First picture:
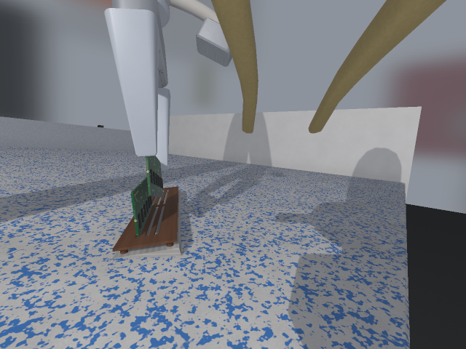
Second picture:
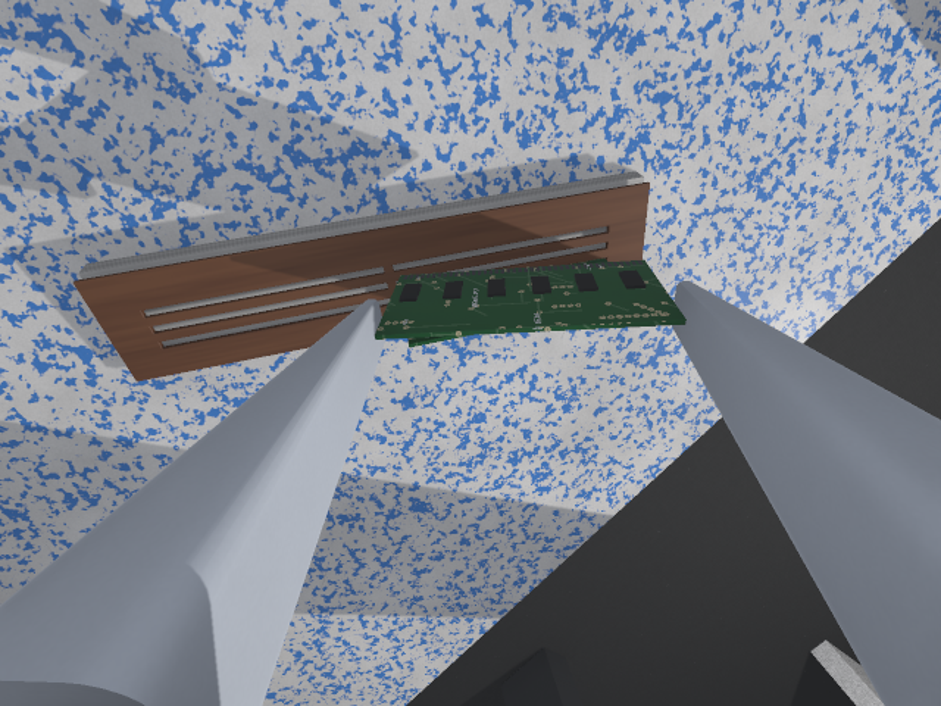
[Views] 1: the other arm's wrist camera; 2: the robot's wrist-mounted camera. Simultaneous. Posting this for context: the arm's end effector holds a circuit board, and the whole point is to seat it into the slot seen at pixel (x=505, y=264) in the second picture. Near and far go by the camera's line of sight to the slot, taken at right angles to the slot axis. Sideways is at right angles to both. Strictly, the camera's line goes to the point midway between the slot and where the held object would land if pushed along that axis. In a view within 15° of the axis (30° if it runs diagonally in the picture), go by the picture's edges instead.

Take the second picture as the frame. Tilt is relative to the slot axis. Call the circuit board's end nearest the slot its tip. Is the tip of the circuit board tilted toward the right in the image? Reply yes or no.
yes
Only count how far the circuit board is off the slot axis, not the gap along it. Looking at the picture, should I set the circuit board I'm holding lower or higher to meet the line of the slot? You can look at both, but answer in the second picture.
lower
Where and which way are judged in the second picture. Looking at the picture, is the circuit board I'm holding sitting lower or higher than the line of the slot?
higher
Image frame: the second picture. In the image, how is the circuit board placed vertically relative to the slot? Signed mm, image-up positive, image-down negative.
+5.9 mm
